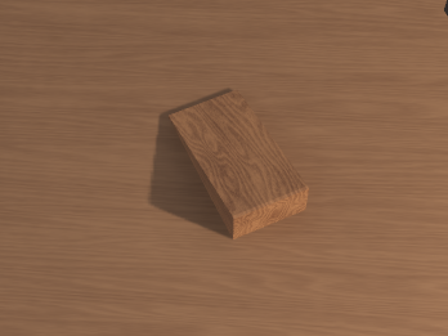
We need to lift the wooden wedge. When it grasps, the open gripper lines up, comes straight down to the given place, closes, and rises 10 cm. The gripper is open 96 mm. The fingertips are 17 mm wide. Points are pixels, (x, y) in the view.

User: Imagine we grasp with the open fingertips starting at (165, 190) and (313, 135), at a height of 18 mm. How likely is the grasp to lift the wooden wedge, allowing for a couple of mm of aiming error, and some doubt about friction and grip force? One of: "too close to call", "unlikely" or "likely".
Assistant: too close to call
